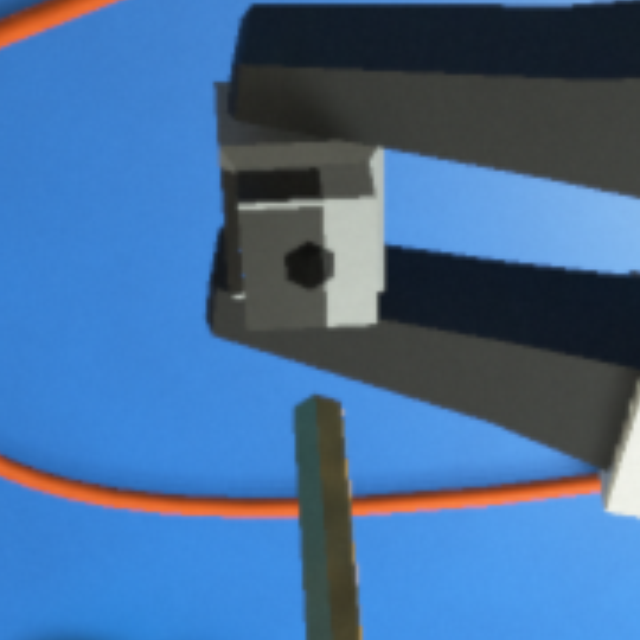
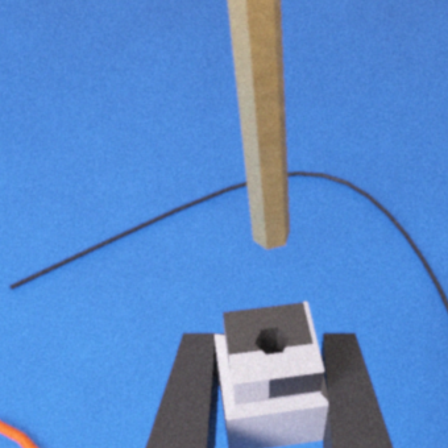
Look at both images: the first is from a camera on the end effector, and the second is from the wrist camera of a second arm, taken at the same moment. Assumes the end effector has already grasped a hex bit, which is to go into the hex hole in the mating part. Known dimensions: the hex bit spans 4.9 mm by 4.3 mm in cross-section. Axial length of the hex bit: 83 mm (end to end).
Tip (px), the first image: [318, 413]
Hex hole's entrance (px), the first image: [309, 266]
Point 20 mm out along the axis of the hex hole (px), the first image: [324, 383]
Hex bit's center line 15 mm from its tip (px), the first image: [326, 529]
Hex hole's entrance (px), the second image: [271, 341]
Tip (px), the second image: [271, 237]
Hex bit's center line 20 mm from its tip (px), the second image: [262, 108]
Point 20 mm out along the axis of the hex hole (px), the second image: [275, 260]
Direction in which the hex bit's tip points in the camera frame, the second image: [0.05, 0.61, 0.79]
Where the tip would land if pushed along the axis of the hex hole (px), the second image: [268, 337]
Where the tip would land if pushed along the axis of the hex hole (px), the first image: [301, 270]
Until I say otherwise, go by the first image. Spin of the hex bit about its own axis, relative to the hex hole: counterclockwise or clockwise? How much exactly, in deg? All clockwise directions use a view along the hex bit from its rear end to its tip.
6° counterclockwise
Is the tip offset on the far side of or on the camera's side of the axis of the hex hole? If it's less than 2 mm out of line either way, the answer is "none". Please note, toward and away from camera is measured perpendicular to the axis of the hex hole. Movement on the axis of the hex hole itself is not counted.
none
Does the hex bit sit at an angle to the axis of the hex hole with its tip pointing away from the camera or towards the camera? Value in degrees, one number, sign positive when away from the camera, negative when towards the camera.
-4
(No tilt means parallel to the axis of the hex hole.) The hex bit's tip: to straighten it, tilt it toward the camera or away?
Away, by 4°.
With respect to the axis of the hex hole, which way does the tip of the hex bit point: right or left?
Right
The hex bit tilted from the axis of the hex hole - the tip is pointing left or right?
Right
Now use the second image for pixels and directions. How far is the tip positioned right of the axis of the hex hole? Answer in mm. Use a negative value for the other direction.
-0.6
